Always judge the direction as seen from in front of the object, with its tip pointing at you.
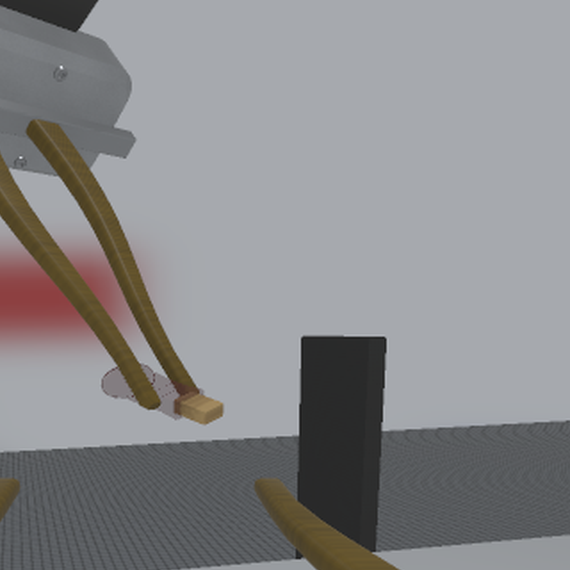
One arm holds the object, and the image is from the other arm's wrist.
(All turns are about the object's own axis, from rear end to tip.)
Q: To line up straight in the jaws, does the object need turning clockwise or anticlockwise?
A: clockwise
